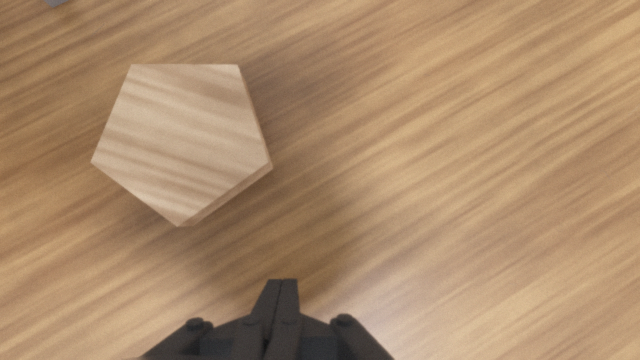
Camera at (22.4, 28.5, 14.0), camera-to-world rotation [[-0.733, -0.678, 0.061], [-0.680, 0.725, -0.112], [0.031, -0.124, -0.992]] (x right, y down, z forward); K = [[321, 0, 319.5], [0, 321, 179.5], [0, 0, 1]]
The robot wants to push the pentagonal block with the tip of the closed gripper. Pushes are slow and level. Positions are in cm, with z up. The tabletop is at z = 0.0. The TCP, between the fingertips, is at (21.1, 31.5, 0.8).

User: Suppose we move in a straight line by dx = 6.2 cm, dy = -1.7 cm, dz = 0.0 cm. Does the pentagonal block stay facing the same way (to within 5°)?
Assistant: Yes.

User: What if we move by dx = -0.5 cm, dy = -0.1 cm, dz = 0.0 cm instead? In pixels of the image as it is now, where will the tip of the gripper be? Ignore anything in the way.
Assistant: (294, 305)

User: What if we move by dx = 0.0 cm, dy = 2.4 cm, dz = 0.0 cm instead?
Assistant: (239, 347)
